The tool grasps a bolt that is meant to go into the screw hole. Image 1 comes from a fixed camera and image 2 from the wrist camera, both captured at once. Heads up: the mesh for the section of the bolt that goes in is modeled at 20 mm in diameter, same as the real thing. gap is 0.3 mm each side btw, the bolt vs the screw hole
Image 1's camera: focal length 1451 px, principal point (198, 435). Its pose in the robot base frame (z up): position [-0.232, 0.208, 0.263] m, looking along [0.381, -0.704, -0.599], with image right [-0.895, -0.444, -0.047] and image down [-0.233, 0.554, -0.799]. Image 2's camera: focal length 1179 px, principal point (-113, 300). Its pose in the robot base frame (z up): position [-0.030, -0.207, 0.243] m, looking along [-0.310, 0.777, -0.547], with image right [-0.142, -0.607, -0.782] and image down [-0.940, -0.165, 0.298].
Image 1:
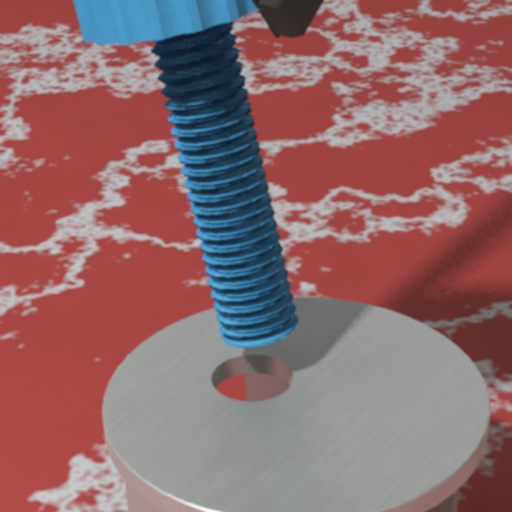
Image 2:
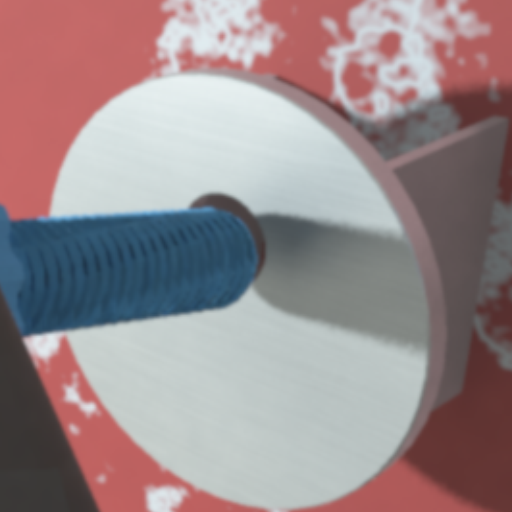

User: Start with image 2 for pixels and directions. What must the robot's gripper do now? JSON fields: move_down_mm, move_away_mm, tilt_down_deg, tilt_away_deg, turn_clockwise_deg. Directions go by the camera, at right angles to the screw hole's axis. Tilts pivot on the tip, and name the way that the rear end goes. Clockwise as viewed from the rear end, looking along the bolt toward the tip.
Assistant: {"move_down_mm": -2.4, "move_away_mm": 5.3, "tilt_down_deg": 10, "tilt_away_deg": 9, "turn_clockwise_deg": 0}
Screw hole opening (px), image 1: (252, 377)
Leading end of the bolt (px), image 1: (260, 331)
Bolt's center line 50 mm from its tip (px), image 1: (215, 139)
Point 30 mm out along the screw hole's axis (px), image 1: (249, 273)
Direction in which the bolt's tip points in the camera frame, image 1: [0.23, 0.86, 0.45]
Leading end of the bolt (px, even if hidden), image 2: (214, 258)
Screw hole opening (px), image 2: (222, 241)
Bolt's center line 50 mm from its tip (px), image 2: (40, 276)
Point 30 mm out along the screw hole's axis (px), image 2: (122, 284)
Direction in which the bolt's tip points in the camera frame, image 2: [0.76, -0.08, 0.65]
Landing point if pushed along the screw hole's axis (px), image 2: (246, 244)
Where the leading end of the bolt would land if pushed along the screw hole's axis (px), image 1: (261, 365)
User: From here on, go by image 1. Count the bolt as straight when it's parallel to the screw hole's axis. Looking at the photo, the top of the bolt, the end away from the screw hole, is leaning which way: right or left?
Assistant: left
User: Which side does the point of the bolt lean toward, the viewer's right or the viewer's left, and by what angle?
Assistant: The viewer's right, 11°
